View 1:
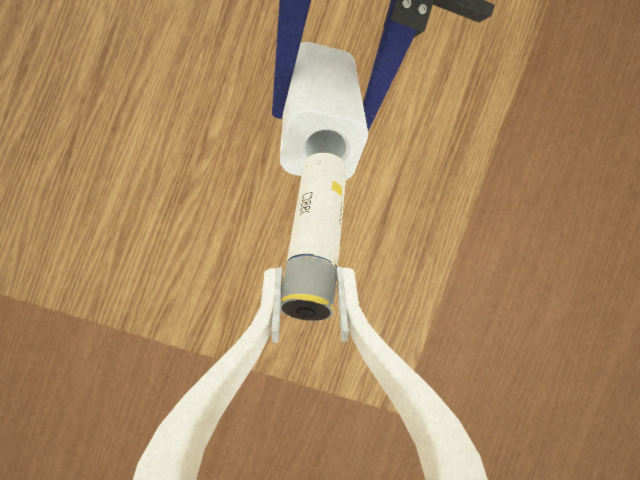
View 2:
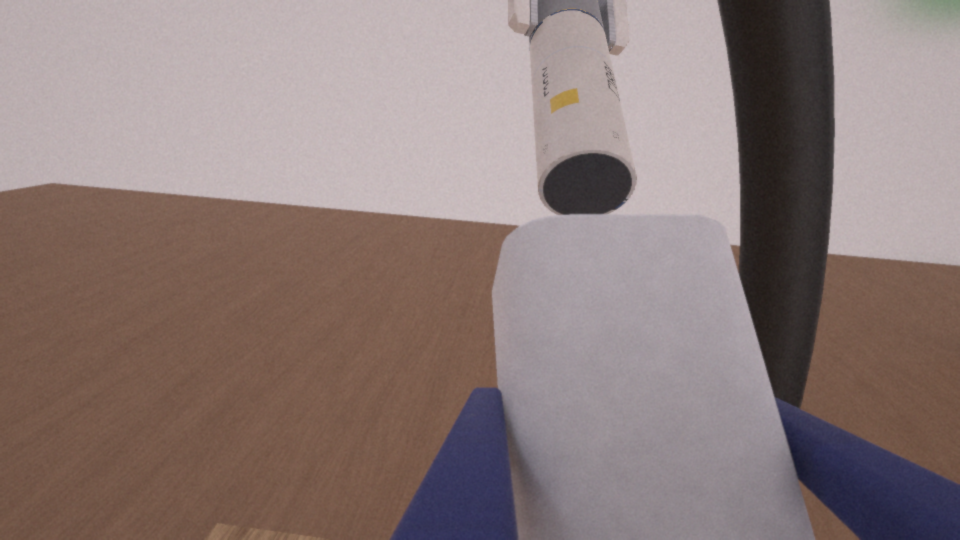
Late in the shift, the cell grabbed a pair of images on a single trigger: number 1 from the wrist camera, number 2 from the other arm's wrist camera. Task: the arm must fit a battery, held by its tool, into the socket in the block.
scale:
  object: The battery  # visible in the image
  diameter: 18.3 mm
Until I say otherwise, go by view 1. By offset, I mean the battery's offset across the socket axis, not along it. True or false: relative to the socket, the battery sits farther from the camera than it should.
False
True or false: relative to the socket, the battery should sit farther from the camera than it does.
True
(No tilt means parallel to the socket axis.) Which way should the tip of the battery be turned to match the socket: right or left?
Left
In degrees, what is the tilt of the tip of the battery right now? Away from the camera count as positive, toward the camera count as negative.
-9°
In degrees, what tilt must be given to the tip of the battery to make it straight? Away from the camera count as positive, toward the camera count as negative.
+9°
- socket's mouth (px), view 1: (325, 150)
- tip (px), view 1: (325, 167)
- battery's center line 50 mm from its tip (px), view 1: (311, 271)
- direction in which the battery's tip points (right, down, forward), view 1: [0.11, -0.83, 0.54]
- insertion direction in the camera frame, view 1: [-0.02, -0.74, 0.67]
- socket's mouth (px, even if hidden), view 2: (590, 264)
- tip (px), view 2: (586, 187)
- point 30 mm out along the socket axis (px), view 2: (569, 132)
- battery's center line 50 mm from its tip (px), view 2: (567, 44)
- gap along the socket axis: 15.4 mm
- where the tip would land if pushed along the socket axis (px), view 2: (598, 260)
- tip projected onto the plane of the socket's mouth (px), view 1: (324, 146)
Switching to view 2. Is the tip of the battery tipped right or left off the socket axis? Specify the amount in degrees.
left, 1°
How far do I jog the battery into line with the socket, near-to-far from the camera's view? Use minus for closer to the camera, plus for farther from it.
+1.1 mm
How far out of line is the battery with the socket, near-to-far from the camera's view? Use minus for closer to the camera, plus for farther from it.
-1.1 mm
